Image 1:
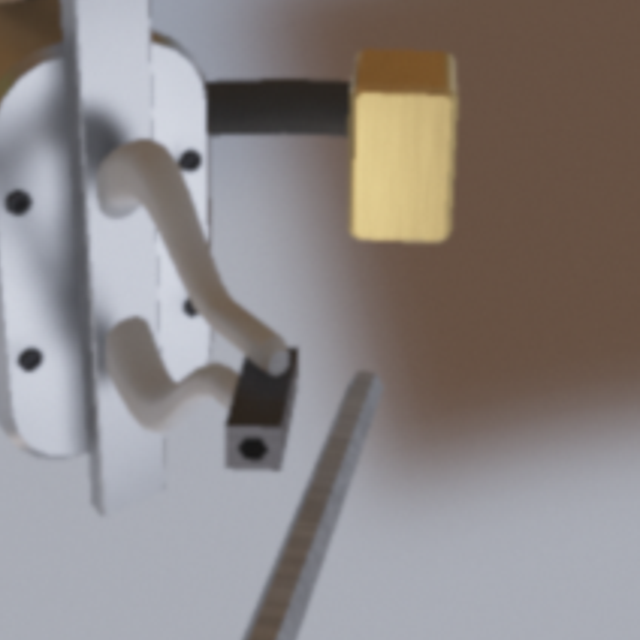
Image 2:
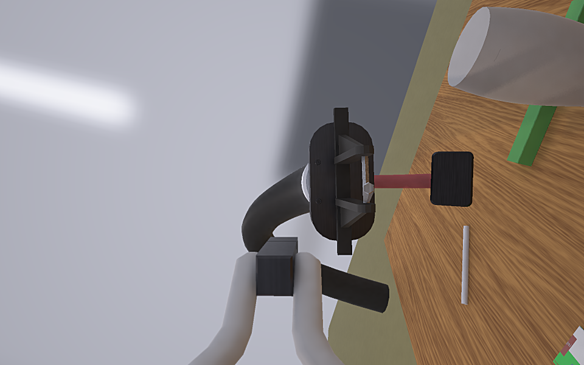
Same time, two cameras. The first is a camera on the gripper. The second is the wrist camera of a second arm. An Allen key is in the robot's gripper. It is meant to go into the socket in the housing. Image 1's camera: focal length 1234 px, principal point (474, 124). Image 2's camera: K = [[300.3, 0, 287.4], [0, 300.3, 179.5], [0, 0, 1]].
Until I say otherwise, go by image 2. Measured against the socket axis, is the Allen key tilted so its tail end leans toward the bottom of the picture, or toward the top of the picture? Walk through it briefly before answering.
Tip at (368, 188)
50 mm back along its center line: (366, 196)
If it were straight, that would be at (351, 187)
The difference has a component of 9.3 px toward the bottom of the picture
At about 1.87 px/mm, that's 9.3 / 1.87 = 5.0 mm
Its tail end leans asin(5.0 / 50) = 6° that way, so its tip points toward the top of the picture
=> Down

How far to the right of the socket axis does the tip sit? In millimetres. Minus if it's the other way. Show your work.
Tip at (368, 188), socket at (284, 251)
Gap along the axis ≈ 25.3 mm
Pushed straight in, it lands at (384, 189)
Its miss has a component of 100.5 px to the right
Scale that way ≈ 3.45 px/mm
Offset = 100.5 / 3.45 = 29.1 mm
=> 29.1

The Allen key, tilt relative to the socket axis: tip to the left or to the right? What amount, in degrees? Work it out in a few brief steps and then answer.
Tip at (368, 188)
50 mm back along its center line: (366, 196)
If it were straight, that would be at (351, 187)
The difference has a component of 15.4 px to the right
At about 1.9 px/mm, that's 15.4 / 1.9 = 8.1 mm
Its tail end leans asin(8.1 / 50) = 9° that way, so its tip points to the left
=> 9° left

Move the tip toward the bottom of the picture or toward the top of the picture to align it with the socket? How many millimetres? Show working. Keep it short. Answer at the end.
Tip at (368, 188), socket at (284, 251)
Gap along the axis ≈ 25.3 mm
Pushed straight in, it lands at (384, 189)
Its miss has a component of 63.8 px toward the top of the picture
Scale that way ≈ 3.43 px/mm
Offset = 63.8 / 3.43 = 18.6 mm
=> 18.6 mm down

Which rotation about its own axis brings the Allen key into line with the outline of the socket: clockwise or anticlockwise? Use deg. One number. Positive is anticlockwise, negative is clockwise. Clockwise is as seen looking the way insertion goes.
1
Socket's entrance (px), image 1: (253, 448)
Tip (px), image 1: (366, 385)
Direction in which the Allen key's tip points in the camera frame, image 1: [0.07, -0.21, 0.98]
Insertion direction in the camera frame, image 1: [-0.02, -0.37, 0.93]
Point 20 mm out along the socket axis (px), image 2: (289, 239)
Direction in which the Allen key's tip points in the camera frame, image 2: [-0.24, -0.12, -0.96]
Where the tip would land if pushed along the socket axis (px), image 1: (376, 289)
